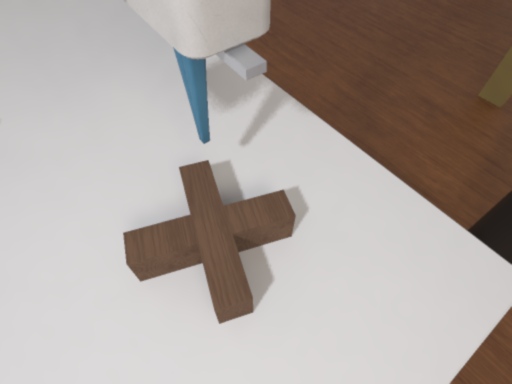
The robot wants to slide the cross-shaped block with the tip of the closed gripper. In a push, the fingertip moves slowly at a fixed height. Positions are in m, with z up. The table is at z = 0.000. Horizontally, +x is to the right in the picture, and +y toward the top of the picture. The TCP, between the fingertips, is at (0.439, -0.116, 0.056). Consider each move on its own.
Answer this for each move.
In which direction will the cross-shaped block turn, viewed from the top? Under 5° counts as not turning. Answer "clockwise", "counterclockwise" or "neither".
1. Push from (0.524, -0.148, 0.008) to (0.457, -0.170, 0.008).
neither
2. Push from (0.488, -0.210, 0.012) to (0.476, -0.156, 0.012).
counterclockwise
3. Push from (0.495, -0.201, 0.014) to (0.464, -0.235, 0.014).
clockwise
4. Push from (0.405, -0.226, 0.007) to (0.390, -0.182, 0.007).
clockwise
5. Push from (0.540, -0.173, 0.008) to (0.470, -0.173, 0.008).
counterclockwise
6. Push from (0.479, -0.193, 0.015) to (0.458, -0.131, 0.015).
counterclockwise
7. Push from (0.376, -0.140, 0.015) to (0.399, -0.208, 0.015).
counterclockwise
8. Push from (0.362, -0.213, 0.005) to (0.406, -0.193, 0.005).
neither
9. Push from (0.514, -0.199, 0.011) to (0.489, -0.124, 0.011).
counterclockwise
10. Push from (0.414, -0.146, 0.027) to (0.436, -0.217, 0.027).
counterclockwise
